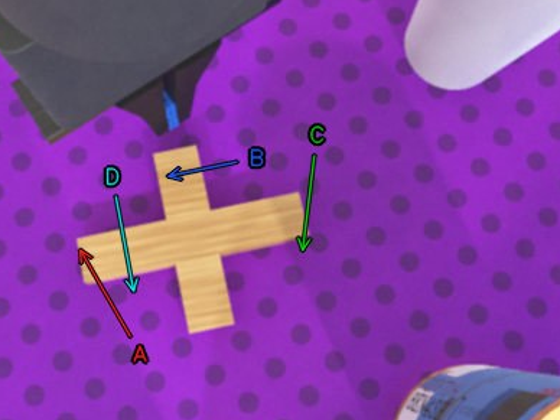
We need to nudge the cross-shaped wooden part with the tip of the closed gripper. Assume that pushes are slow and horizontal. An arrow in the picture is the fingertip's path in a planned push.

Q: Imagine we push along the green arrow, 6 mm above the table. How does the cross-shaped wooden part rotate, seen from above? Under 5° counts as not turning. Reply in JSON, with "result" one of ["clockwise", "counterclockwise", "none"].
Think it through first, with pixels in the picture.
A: The push goes from (314, 155) to (302, 250).
In the picture, it goes mostly down.
The center of mass is at (193, 238).
The push's line passes right of the center of mass.
Pushing down, right of the center of mass, turns it clockwise.
Answer: {"result": "clockwise"}
